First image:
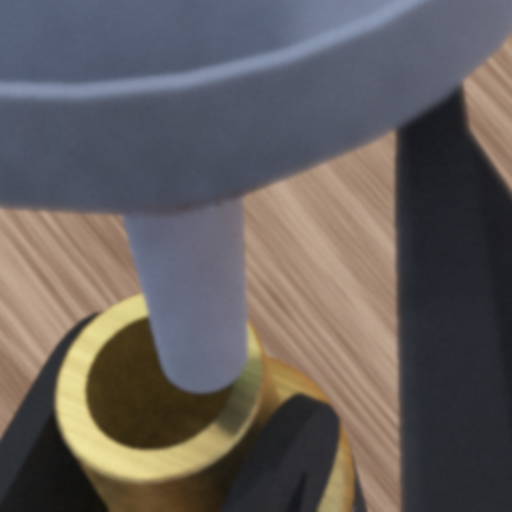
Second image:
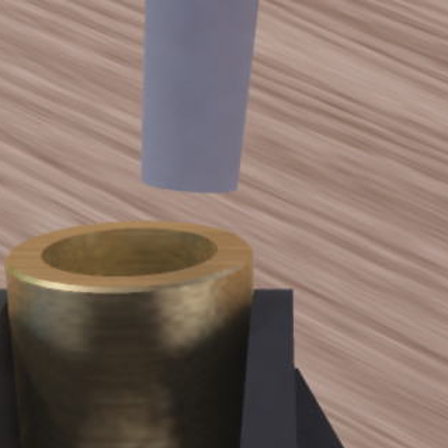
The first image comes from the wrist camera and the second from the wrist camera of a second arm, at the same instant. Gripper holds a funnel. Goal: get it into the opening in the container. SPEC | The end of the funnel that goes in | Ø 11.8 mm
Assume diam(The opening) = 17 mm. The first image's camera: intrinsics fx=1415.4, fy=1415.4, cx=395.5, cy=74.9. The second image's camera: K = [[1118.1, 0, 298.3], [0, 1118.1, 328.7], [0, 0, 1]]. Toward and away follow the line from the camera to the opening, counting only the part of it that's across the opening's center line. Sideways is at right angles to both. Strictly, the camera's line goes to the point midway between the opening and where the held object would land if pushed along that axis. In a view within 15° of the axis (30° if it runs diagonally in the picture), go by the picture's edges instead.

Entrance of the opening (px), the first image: (159, 379)
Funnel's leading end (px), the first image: (204, 353)
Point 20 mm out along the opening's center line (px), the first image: (116, 288)
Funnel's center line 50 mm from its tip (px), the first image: (159, 48)
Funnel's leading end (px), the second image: (189, 184)
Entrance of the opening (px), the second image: (130, 250)
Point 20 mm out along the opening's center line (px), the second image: (118, 39)
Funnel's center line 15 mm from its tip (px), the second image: (200, 25)
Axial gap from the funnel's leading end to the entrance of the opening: 6.0 mm
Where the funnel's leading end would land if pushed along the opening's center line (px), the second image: (191, 243)
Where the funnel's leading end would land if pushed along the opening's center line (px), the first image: (215, 378)
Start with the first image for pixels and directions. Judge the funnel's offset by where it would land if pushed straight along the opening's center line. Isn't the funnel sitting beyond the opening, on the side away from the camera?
No
